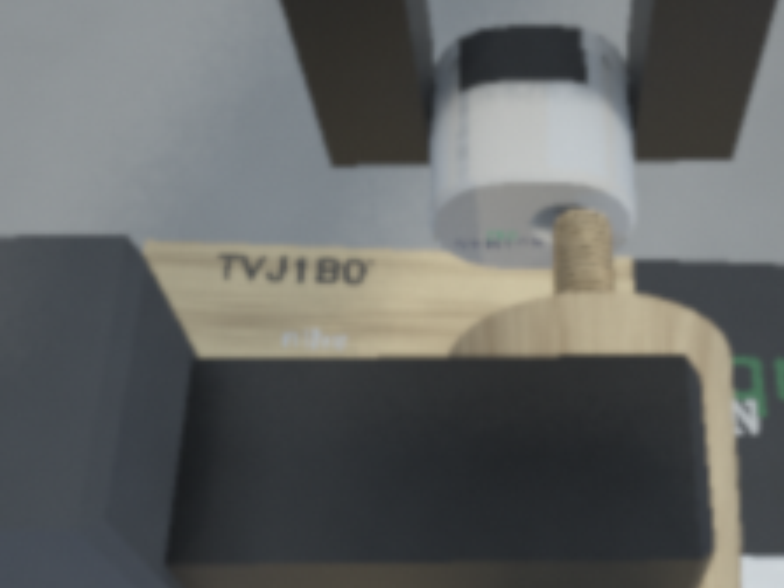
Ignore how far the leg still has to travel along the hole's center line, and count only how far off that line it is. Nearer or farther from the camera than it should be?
nearer

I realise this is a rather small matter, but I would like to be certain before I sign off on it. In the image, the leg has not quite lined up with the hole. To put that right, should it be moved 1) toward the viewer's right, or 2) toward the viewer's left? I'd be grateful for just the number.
2

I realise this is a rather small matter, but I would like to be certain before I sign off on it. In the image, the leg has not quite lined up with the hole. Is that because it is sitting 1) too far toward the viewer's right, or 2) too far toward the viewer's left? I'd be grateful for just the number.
1

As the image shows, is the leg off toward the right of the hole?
Yes
